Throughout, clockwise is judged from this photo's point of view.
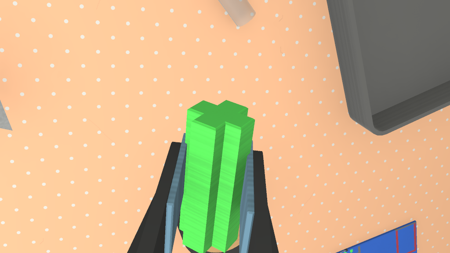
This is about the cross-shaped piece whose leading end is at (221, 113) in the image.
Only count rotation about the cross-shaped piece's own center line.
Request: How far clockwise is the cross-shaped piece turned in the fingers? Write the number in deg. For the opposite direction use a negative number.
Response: 29

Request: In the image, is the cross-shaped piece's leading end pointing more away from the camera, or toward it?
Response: toward
